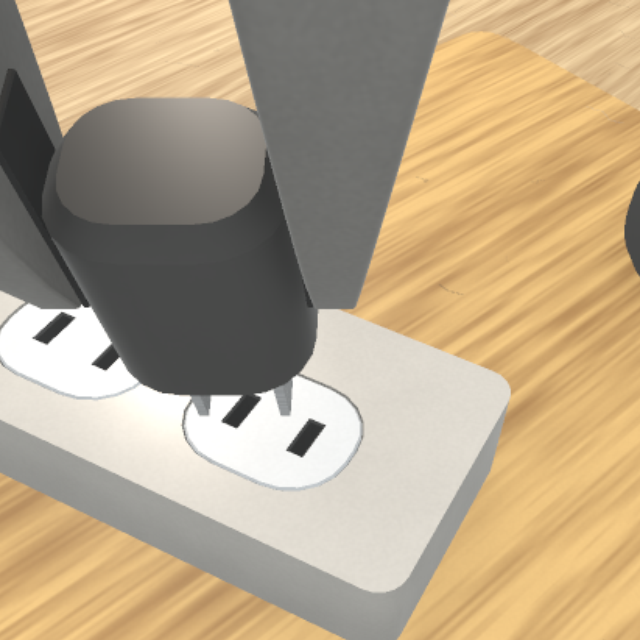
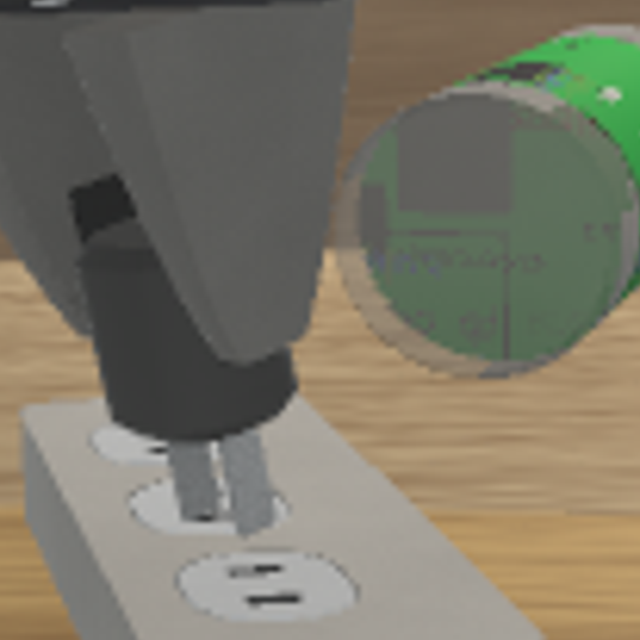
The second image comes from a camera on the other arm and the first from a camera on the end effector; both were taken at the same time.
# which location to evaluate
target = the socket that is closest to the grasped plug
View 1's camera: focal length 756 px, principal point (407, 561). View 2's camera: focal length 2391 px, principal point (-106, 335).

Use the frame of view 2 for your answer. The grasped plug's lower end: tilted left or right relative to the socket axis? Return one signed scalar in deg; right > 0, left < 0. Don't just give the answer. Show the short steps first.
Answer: Lower end at (229, 522)
30 mm back along its center line: (185, 323)
If it were straight, that would be at (222, 316)
The difference has a component of 37.5 px left
At about 7.24 px/mm, that's 37.5 / 7.24 = 5.2 mm
Its top leans asin(5.2 / 30) = 10° that way, so its lower end points right
So: 10
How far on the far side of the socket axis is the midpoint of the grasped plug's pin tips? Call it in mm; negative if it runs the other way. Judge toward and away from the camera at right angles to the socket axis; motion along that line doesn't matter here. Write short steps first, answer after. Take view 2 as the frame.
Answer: View 2: lower end at (229, 522), socket at (265, 584)
View 1: lower end at (247, 400), socket at (273, 423)
Let g be the gap along the axis, d the offset away from view 2's camera, and s the offset to the right in view 2
s ≈ -4.6 mm
In view 2 it looks 8.8 mm out along the axis: 0.94 g + 0.33 d = 8.8
In view 1 it looks -3.7 mm across the axis (right is positive): -0.66 d + 0.75 s = -3.7
Solving: g = 9.2 mm, d = 0.4 mm
So: 0.4
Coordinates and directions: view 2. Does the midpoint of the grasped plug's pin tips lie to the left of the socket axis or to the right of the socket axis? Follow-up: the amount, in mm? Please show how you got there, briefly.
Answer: Lower end at (229, 522), socket at (265, 584)
Gap along the axis ≈ 9.3 mm
Pushed straight in, it lands at (232, 584)
Its miss has a component of 32.9 px left
Scale that way ≈ 7.08 px/mm
Offset = 32.9 / 7.08 = 4.6 mm
So: Left, 4.6 mm
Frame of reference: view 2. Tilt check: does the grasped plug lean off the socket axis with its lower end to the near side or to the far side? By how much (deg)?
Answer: Far side, 3°
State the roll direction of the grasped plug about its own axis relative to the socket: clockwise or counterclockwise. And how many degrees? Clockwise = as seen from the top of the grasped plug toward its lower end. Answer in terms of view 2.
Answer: Counterclockwise, 26°
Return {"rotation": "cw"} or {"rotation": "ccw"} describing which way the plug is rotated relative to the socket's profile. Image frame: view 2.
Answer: {"rotation": "ccw"}
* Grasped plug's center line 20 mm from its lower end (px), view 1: (217, 315)
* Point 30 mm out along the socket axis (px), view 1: (255, 276)
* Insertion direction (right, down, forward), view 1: [-0.07, 0.51, 0.86]
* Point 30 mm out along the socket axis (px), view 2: (258, 380)
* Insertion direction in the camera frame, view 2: [0.06, 0.97, 0.22]
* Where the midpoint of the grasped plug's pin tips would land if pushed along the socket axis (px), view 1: (253, 438)
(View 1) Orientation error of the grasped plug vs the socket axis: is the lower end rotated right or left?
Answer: Right
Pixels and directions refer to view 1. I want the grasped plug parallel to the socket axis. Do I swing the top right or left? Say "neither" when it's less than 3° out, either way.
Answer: Right
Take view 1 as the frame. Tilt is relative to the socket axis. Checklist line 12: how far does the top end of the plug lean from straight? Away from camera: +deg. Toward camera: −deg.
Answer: -8°
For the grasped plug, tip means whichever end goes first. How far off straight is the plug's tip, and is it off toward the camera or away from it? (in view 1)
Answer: 8°, away from the camera
